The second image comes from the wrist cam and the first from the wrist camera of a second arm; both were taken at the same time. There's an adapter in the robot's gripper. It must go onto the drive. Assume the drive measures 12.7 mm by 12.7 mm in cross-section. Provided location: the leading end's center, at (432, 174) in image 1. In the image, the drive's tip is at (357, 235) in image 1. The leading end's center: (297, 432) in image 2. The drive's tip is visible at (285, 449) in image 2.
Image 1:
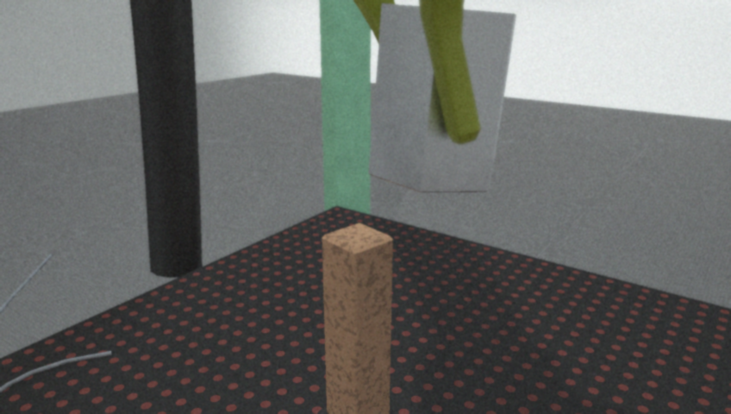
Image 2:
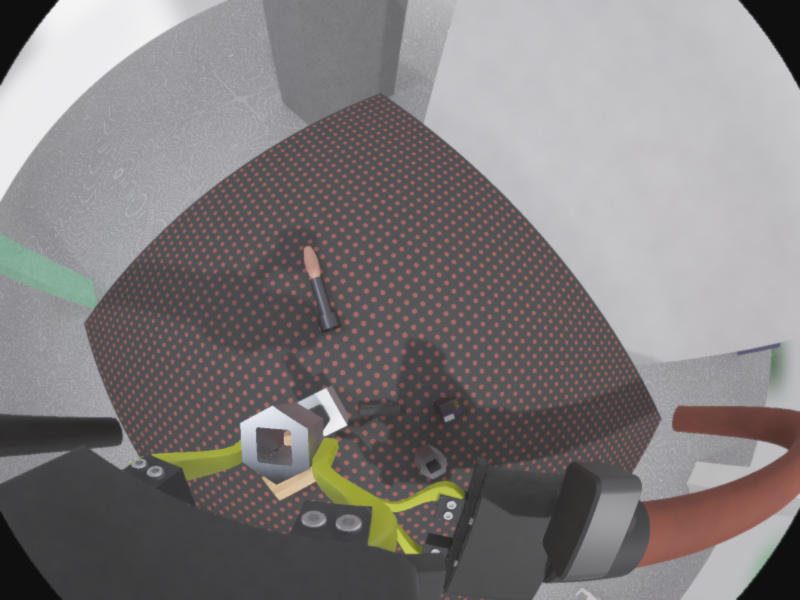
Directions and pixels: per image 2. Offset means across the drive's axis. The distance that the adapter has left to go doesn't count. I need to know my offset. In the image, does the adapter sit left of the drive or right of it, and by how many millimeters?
Right of it, 11 mm

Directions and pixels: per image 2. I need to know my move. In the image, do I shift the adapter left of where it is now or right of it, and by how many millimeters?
Left of it, 11 mm

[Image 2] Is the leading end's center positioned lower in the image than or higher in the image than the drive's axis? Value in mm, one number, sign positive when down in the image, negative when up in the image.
-14

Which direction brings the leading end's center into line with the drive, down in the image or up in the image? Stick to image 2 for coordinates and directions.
Down

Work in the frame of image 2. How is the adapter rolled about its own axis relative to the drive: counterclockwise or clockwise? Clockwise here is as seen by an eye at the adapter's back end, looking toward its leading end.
Clockwise

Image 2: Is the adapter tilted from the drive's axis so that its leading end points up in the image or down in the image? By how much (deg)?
Down, 4 degrees
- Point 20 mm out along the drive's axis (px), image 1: (356, 154)
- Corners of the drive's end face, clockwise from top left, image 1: (325, 234), (359, 223), (389, 235), (354, 248)
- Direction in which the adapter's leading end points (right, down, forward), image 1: [-0.07, 0.94, 0.33]
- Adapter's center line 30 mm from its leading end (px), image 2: (277, 444)
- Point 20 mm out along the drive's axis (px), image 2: (274, 460)
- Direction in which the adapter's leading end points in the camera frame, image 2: [-0.11, 0.31, 0.94]
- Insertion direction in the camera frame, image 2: [-0.12, 0.24, 0.96]
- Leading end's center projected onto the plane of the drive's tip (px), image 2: (304, 425)
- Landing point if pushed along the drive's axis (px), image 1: (428, 248)

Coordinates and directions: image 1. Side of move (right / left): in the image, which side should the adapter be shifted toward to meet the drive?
Left

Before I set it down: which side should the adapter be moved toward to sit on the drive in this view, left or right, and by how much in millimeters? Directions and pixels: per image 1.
Left, 17 millimeters
